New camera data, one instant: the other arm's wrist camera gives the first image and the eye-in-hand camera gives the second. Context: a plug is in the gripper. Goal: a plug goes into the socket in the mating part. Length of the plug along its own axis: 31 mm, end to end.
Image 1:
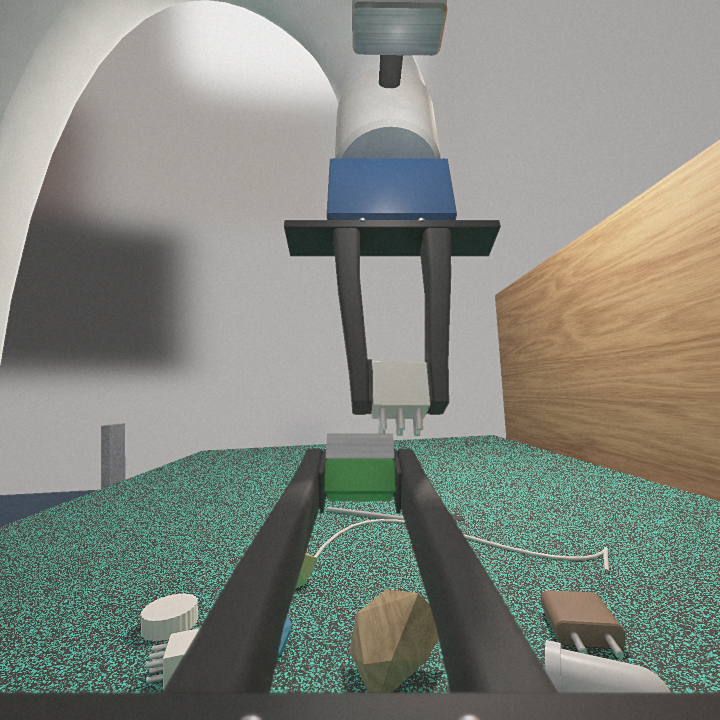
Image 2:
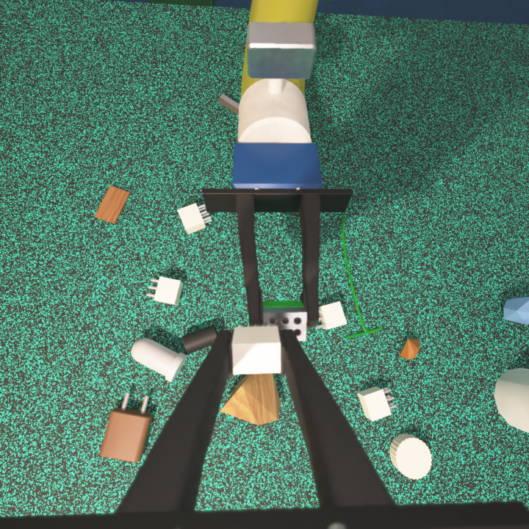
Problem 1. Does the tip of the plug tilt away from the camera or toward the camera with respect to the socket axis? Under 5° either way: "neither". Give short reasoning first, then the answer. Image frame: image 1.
Tip at (400, 432)
30 mm back along its center line: (397, 372)
If it were straight, that would be at (397, 372)
The difference has a component of 0.0 px toward the camera
At about 0.94 px/mm, that's 0.0 / 0.94 = 0.0 mm
Its back end leans asin(0.0 / 30) = 0° that way
Answer: neither

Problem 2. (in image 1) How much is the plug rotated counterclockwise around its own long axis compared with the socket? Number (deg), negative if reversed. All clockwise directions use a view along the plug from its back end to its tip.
1

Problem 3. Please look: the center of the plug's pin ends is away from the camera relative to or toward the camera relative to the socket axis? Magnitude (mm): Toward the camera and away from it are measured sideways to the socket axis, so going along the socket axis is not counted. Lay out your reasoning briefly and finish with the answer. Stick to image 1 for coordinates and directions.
Image 1: tip at (400, 432), socket at (360, 440)
Image 2: tip at (256, 332), socket at (284, 327)
Let g be the gap along the axis, d the offset away from image 1's camera, and s the offset to the right in image 1
s ≈ 18.1 mm
In image 1 it looks 3.7 mm out along the axis: 0.95 g - 0.3 d + 0.02 s = 3.7
In image 2 it looks -0.4 mm out along the axis: 0.41 g + 0.87 d - 0.26 s = -0.4
Solving: g = 4.4 mm, d = 2.9 mm
Answer: away, 2.9 mm
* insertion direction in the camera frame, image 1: [0.00, 0.88, -0.48]
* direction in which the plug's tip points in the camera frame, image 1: [0.00, 0.88, -0.48]
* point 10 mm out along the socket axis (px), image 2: (286, 333)
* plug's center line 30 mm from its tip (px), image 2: (256, 357)
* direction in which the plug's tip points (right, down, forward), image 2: [-0.03, -0.20, 0.98]
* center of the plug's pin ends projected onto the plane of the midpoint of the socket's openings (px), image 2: (256, 329)
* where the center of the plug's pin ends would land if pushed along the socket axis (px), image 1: (401, 442)

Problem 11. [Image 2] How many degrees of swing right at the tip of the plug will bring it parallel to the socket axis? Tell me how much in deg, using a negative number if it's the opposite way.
0
